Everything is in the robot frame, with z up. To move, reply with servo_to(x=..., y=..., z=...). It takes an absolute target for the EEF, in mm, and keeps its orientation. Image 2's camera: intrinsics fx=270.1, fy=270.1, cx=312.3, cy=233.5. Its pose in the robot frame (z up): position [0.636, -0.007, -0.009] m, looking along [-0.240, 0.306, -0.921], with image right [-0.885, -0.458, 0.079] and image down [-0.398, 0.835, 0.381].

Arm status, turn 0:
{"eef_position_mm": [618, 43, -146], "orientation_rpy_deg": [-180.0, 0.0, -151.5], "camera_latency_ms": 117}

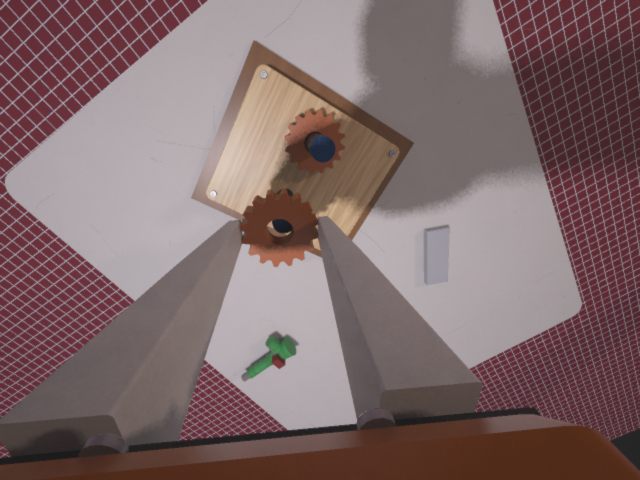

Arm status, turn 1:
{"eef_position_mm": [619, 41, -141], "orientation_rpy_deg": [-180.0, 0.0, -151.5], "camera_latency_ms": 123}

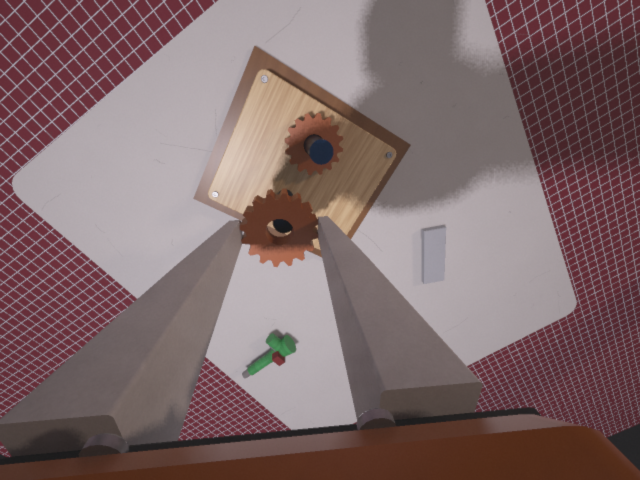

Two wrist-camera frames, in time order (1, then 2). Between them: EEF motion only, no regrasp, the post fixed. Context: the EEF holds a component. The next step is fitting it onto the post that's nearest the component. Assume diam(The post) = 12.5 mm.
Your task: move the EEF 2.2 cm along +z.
servo_to(x=619, y=41, z=-119)
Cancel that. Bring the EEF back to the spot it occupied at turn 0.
servo_to(x=618, y=43, z=-146)
